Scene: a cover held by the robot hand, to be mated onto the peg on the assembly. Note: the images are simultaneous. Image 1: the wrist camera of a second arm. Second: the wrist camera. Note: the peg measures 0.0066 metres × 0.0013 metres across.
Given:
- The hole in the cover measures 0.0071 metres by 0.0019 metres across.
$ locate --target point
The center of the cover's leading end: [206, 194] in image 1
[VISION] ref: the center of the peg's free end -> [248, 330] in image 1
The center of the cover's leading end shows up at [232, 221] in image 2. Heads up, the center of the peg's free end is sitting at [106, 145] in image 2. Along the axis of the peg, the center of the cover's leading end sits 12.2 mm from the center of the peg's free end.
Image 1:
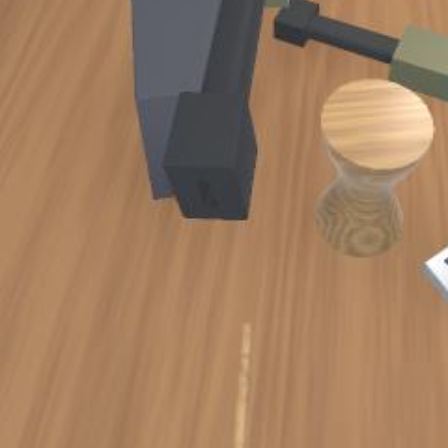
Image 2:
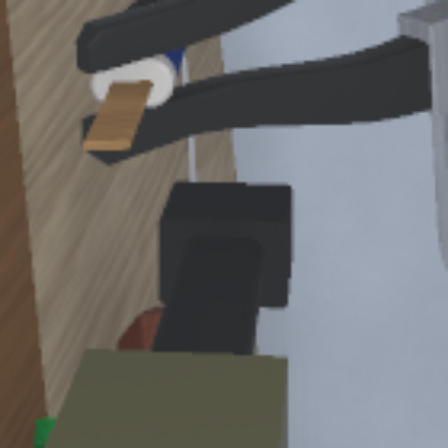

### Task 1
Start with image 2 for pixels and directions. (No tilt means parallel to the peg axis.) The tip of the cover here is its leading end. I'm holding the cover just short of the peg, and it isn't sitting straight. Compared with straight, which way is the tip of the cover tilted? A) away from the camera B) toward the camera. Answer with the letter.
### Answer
A
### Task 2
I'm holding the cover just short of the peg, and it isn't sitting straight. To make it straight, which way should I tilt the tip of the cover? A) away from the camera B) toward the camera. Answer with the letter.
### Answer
B
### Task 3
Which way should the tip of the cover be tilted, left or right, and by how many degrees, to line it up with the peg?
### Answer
Left, 2 degrees
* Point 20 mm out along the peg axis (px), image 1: [256, 202]
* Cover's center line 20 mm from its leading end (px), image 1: [228, 79]
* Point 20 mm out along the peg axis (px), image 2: [78, 213]
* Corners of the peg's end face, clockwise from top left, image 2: [82, 141], [130, 139], [130, 149], [83, 151]
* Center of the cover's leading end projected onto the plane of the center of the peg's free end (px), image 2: [238, 179]
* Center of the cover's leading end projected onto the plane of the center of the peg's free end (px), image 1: [196, 283]
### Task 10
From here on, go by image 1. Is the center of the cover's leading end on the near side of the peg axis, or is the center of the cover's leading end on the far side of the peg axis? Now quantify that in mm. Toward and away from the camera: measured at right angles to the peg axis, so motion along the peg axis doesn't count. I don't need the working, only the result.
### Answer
16.6 mm to the near side
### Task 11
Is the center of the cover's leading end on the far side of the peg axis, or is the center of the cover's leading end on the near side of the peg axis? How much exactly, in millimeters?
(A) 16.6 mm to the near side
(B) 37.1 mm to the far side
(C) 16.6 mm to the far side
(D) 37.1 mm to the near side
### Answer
A
